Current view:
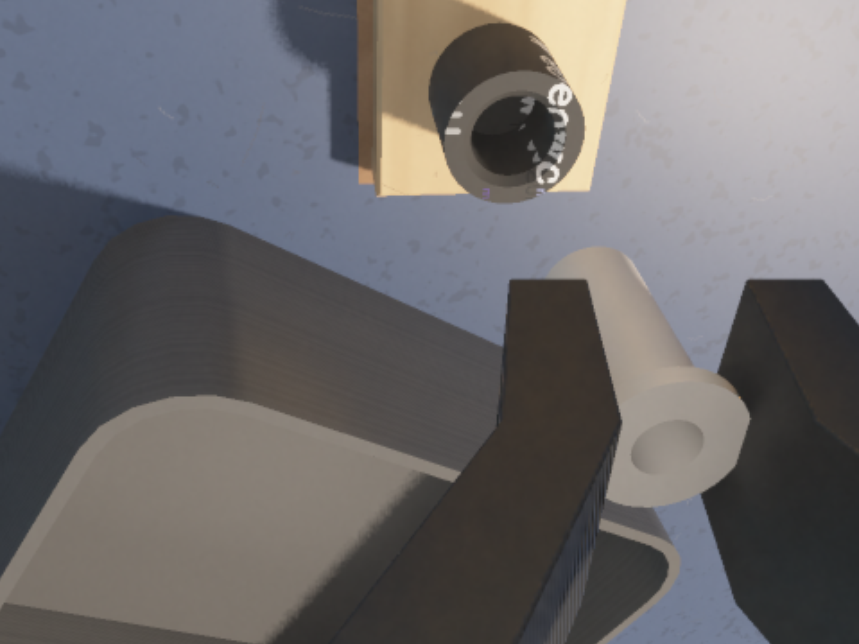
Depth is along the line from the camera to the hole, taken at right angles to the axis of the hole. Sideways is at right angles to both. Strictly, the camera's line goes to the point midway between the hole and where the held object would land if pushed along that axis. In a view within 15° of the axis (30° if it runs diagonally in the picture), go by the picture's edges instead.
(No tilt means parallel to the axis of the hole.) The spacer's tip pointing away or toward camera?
away
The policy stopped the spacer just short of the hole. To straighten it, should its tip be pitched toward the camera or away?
Its tip should be pitched toward the camera.
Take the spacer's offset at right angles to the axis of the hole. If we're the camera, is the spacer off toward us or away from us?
toward us
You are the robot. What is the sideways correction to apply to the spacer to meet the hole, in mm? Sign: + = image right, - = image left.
-1.1 mm
